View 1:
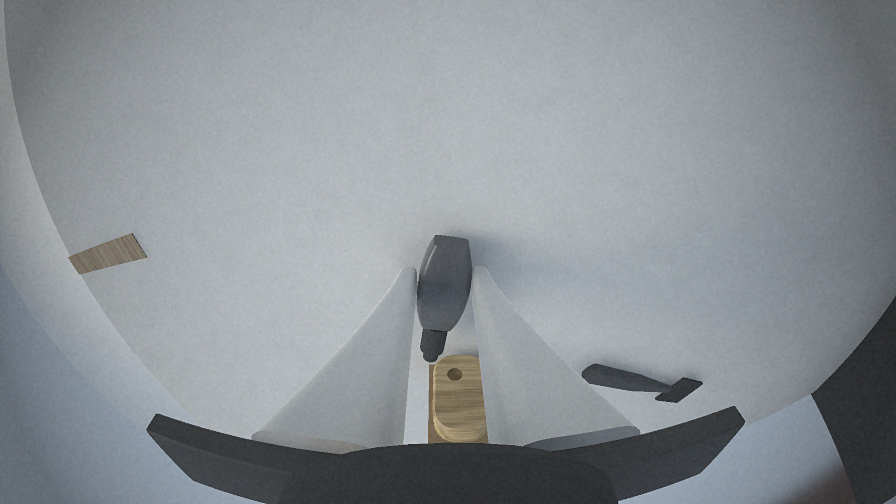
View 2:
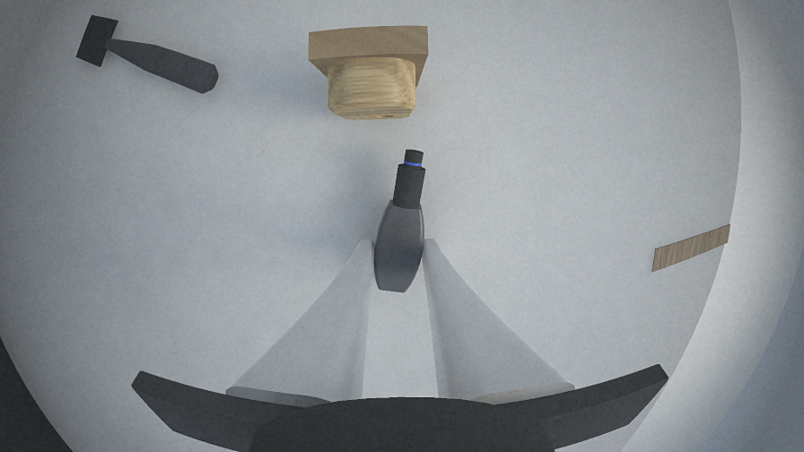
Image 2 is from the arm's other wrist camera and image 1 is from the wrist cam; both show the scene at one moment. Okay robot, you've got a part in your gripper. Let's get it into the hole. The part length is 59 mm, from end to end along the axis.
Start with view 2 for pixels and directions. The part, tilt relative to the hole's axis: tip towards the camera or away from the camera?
towards
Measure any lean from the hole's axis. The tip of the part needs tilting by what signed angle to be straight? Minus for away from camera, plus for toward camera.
-7.1°
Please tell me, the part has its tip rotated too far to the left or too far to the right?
Too far to the right.
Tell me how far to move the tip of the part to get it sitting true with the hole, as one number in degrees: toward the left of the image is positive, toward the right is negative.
9.7°
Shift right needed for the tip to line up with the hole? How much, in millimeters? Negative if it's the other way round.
-11
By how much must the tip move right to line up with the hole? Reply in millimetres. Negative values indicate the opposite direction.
-11
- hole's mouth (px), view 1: [454, 374]
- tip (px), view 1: [430, 357]
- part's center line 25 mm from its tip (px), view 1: [437, 316]
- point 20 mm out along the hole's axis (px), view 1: [455, 350]
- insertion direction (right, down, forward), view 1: [0.01, 0.79, 0.61]
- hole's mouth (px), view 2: [383, 116]
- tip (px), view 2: [414, 150]
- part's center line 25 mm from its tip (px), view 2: [404, 213]
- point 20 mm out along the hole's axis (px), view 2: [385, 170]
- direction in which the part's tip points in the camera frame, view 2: [0.15, -0.91, -0.37]
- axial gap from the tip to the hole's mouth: 13 mm
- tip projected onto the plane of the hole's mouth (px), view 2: [414, 116]
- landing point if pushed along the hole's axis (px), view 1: [431, 372]
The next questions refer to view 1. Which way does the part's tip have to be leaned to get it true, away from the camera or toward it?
Away
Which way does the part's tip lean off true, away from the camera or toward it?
Toward
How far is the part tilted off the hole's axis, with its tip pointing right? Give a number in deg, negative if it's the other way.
-9.8
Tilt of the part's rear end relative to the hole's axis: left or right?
right
